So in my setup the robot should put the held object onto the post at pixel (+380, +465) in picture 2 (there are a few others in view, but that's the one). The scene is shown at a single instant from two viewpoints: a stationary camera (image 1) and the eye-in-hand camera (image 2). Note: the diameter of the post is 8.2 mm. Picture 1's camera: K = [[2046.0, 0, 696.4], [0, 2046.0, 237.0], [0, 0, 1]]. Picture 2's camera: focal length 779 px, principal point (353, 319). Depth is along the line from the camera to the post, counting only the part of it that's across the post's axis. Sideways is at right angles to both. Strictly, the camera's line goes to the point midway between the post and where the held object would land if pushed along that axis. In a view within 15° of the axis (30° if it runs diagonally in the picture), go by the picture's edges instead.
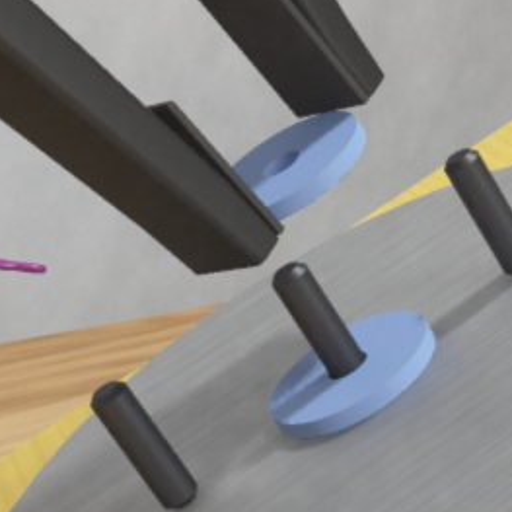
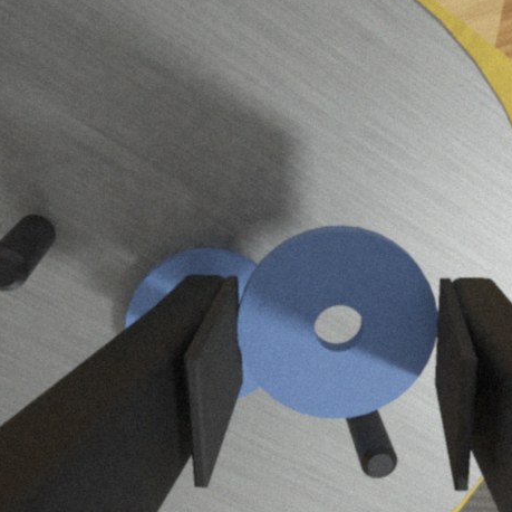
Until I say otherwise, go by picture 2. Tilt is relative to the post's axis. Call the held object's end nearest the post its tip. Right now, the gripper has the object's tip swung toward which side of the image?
Right
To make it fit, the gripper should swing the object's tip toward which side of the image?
Left
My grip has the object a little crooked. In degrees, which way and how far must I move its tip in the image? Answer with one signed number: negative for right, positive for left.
3°
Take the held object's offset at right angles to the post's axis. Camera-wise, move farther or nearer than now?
Farther
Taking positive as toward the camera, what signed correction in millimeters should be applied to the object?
-38.1 mm
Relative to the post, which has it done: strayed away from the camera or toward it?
toward
